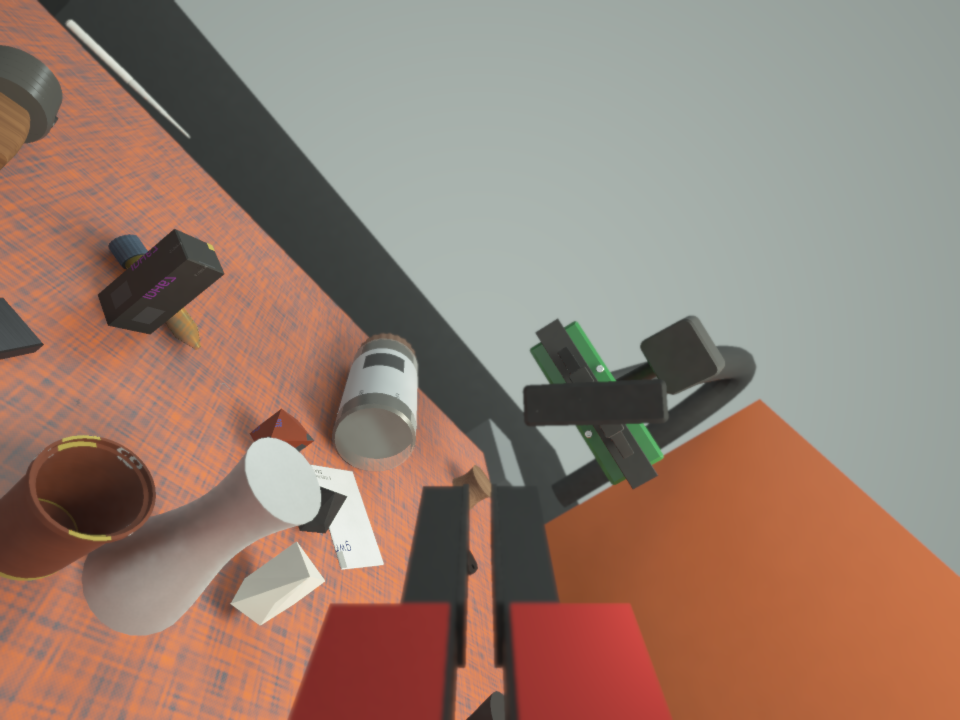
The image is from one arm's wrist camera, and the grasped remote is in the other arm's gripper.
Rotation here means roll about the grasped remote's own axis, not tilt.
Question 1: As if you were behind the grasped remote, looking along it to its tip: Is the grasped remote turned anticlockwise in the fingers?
Yes
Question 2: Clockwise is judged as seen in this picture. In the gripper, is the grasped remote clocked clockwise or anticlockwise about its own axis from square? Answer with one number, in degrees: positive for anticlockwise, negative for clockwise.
-28.7
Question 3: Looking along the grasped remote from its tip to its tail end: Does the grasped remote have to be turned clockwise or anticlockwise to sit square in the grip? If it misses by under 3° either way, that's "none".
Anticlockwise
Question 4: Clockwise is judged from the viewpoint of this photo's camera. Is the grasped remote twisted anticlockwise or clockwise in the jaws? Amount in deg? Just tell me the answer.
Clockwise, 28.7°
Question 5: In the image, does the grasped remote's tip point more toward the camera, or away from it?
Toward
